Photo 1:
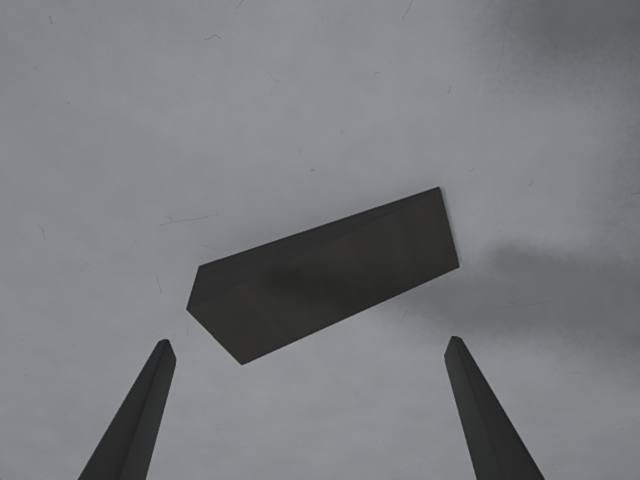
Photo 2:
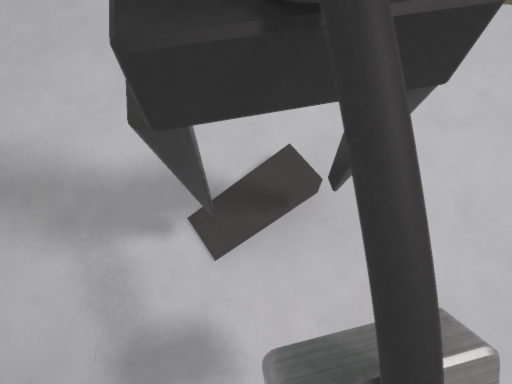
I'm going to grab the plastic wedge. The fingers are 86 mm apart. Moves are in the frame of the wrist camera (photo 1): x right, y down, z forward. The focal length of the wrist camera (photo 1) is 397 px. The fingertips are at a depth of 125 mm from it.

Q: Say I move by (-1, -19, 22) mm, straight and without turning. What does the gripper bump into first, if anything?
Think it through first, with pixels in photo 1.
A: Path of the gripper's tip: (311, 347) to (310, 278)
Height above the table: 60 mm to 31 mm
Nothing is in the way.
Answer: Nothing
